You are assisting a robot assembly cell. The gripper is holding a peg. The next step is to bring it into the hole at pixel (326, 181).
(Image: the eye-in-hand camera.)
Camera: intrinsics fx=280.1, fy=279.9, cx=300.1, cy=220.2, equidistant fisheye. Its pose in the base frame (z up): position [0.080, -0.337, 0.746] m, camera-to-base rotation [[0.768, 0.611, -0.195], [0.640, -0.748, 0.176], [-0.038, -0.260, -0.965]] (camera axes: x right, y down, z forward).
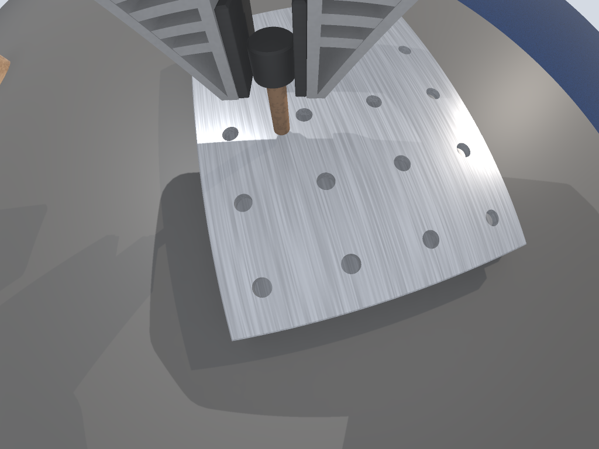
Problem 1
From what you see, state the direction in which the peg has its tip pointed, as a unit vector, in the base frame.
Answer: [-0.02, -0.01, -1.00]
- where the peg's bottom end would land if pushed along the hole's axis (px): (282, 134)

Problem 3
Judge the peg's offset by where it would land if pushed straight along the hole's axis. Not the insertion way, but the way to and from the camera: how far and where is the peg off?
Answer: 16.5 mm too far from the camera

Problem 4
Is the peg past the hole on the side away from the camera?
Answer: Yes
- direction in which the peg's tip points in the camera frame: [0.01, 0.26, 0.97]
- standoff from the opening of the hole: 2.6 mm
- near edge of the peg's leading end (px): (282, 134)

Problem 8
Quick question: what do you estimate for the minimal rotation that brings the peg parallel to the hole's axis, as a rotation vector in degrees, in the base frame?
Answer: [1, -1, 0]

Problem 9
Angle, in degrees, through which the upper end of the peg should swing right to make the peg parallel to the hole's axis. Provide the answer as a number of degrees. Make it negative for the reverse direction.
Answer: -2

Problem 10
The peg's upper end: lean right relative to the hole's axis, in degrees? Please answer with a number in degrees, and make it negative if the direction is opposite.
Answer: 2

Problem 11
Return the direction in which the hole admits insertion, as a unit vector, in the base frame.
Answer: [0.00, 0.00, -1.00]
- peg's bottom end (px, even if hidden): (281, 129)

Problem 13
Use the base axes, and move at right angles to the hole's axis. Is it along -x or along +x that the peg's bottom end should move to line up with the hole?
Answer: +x
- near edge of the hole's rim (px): (326, 190)

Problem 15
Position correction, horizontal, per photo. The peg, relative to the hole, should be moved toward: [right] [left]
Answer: Right

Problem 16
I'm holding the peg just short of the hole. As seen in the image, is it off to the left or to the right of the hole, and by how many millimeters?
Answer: To the left, 11.7 mm
